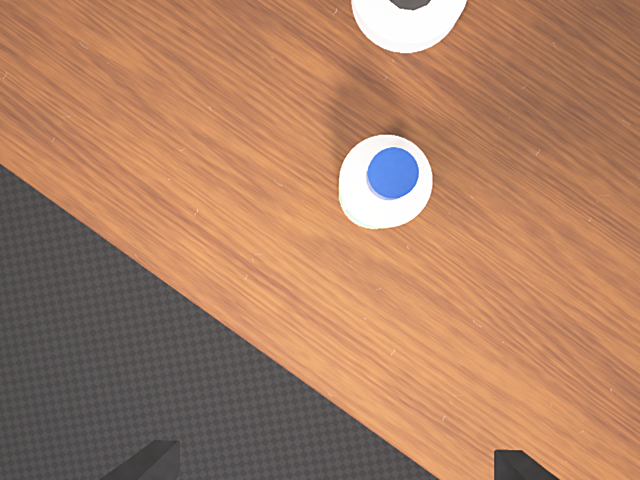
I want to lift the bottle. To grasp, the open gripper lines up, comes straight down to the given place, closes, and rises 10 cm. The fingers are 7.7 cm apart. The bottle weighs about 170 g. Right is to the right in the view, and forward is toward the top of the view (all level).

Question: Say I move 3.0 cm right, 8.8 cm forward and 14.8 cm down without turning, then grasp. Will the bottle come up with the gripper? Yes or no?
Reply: Yes

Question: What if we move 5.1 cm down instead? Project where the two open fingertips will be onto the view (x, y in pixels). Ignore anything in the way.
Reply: (231, 382) and (441, 387)

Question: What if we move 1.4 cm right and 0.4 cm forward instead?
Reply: (237, 440) and (554, 449)
